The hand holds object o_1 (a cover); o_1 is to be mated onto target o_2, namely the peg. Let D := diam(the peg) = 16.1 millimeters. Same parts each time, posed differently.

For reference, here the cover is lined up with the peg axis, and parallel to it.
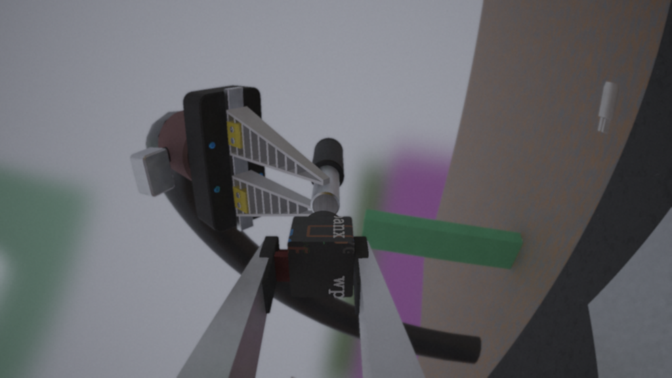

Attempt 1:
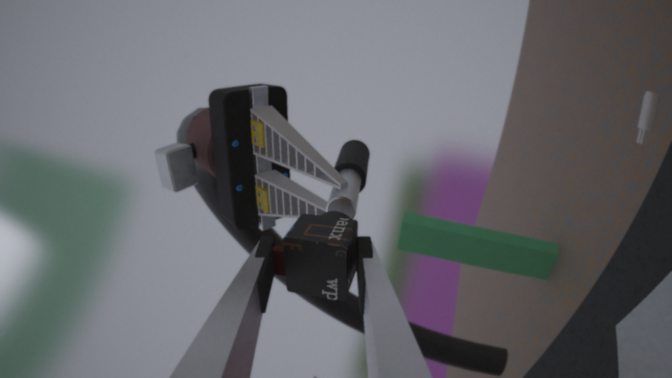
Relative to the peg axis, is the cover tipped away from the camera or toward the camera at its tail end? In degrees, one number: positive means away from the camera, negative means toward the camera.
1.7
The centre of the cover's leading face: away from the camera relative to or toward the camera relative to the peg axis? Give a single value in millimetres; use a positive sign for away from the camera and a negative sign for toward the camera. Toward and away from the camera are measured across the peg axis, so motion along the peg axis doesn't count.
-0.1
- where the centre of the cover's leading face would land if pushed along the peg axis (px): (340, 210)

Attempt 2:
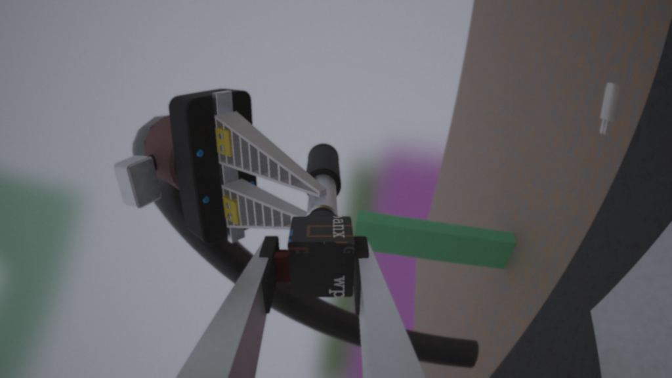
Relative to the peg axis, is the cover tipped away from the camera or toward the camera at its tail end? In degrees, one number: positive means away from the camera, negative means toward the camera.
0.0
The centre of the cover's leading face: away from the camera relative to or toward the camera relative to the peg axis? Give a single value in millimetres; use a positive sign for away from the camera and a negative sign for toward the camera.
0.0
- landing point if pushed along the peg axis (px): (322, 220)

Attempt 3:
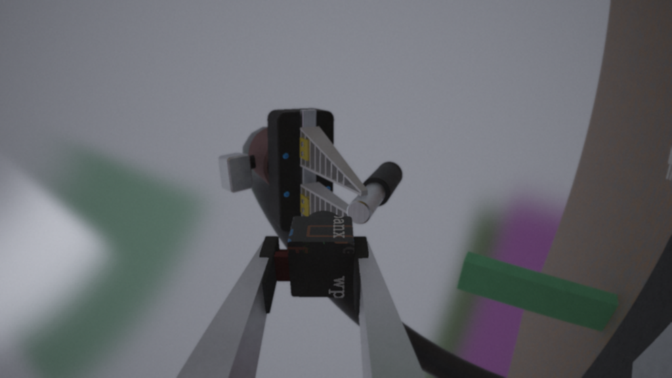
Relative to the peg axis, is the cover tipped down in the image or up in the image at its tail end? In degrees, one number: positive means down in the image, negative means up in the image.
5.5
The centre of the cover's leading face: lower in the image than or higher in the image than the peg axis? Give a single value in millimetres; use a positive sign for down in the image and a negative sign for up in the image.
-12.6
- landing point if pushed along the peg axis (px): (358, 193)

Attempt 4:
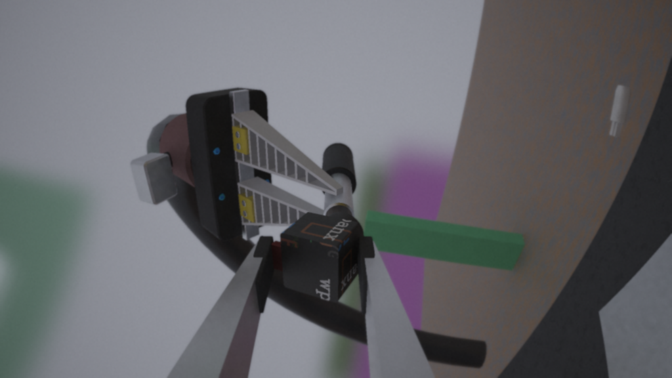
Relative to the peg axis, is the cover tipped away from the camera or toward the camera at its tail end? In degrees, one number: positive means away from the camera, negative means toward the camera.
-1.2
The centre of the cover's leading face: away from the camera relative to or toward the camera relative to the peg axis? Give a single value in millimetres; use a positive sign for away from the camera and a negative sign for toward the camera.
-0.4
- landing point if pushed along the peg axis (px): (343, 216)

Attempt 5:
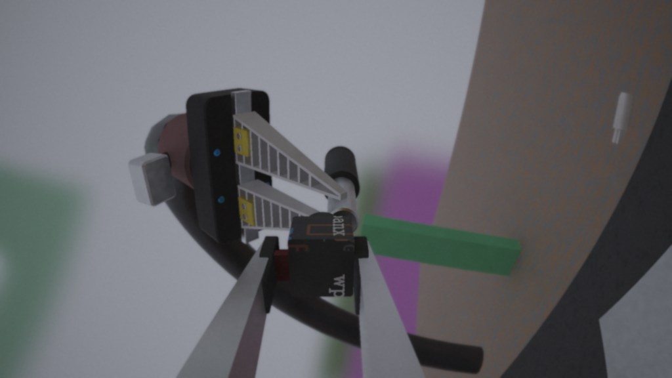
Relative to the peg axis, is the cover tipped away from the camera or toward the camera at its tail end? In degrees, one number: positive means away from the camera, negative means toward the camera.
-2.2
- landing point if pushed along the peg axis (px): (323, 223)

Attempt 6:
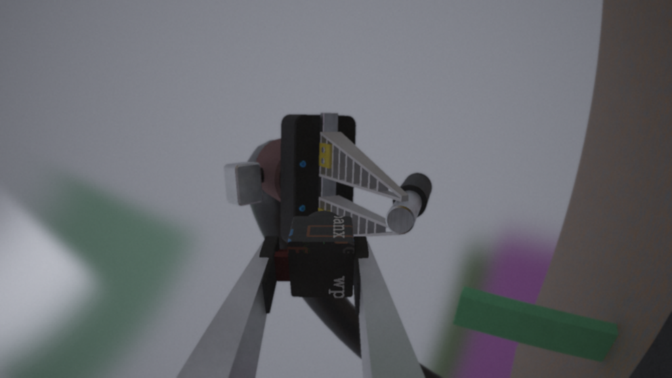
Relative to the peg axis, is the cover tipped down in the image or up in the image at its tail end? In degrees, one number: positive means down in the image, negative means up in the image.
11.6
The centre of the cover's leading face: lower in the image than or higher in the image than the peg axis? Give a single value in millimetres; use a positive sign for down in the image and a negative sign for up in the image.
-0.9
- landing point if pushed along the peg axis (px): (342, 214)

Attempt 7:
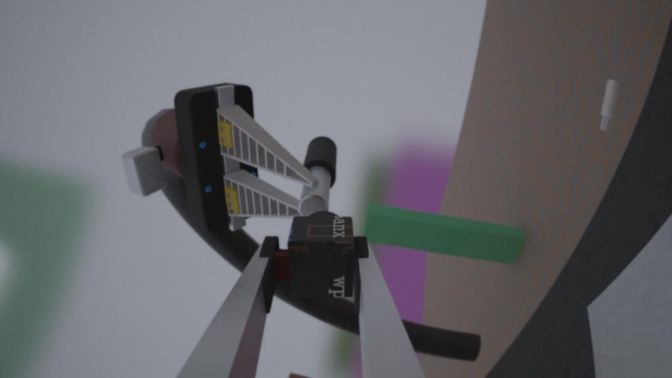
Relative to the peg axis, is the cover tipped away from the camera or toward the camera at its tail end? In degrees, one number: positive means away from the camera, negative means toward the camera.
-1.5
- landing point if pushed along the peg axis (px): (325, 209)
